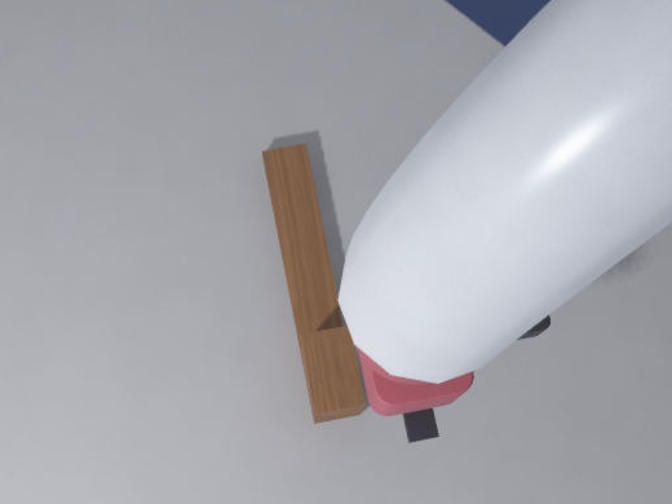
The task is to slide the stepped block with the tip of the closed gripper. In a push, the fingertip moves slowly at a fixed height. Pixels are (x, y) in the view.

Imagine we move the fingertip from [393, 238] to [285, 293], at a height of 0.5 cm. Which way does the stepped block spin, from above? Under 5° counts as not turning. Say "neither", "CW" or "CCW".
CCW
